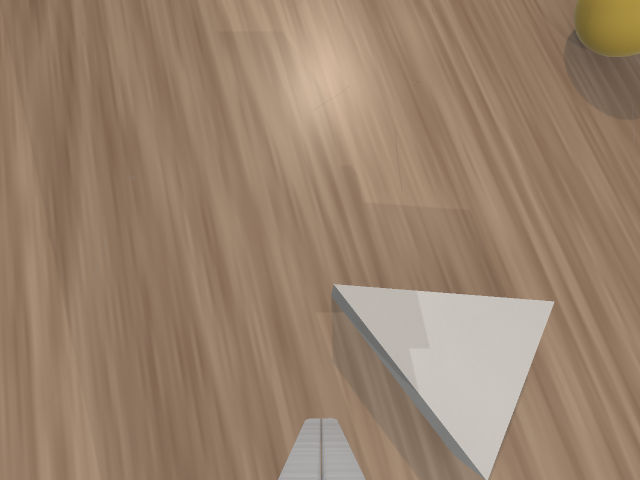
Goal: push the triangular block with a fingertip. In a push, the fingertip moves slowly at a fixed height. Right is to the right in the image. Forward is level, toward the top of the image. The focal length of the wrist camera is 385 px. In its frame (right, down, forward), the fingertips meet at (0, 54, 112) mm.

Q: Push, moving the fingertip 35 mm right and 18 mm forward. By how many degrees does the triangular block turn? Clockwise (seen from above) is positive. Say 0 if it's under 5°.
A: 0
